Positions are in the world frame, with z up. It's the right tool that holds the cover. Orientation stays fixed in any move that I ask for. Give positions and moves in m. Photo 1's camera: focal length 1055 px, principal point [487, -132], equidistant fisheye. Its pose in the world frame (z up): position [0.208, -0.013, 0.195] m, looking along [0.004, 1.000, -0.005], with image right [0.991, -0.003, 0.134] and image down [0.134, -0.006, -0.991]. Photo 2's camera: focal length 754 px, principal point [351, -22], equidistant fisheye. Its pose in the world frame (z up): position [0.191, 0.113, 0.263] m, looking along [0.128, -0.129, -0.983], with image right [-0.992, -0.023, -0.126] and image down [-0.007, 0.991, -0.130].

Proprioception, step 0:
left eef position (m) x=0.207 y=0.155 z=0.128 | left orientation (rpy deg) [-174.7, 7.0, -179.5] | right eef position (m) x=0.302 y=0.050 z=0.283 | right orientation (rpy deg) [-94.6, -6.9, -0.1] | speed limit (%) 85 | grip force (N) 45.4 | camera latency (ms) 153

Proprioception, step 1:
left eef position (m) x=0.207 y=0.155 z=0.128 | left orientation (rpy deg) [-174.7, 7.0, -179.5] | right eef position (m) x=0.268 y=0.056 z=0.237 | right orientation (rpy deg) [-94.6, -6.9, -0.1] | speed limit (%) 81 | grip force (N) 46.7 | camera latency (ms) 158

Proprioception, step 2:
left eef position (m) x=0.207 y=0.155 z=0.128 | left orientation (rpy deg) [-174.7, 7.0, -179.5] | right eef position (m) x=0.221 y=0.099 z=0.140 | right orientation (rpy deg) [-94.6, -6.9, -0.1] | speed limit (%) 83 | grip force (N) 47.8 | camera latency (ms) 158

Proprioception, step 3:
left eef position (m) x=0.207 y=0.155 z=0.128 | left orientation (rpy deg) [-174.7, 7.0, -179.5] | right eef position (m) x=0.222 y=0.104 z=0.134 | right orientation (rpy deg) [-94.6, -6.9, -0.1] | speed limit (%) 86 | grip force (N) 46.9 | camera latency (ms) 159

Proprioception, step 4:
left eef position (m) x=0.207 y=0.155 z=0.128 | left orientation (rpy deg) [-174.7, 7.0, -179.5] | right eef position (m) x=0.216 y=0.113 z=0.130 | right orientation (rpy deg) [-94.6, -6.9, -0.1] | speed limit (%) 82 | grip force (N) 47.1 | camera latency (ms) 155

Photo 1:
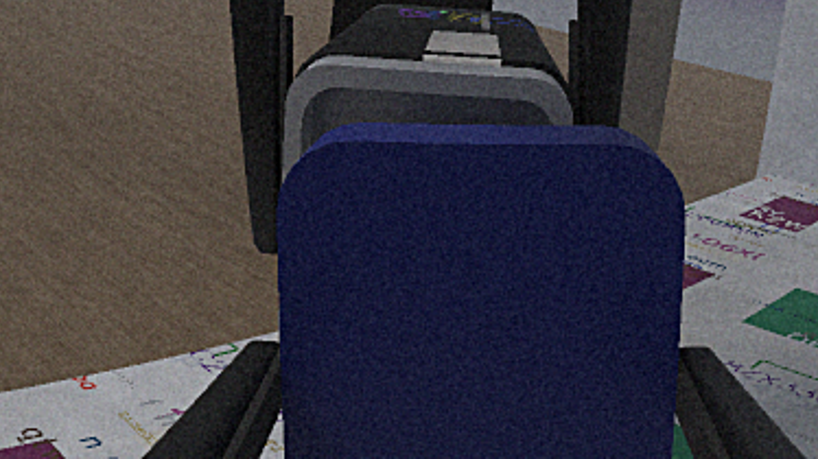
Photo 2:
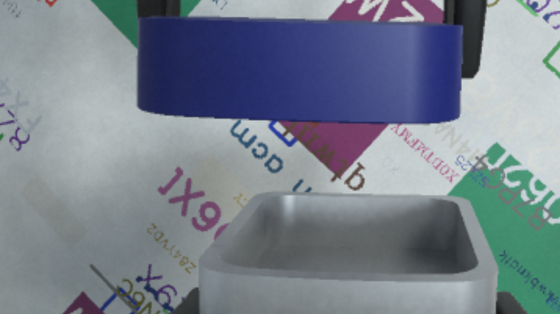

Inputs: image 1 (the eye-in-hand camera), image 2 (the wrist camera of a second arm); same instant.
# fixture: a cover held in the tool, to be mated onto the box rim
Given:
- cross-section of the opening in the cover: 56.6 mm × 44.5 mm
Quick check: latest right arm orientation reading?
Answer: [-94.6, -6.9, -0.1]
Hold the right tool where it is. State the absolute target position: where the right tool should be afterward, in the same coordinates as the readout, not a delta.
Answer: x=0.216 y=0.113 z=0.130
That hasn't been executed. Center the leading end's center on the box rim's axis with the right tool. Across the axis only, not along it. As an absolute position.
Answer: x=0.206 y=0.113 z=0.135
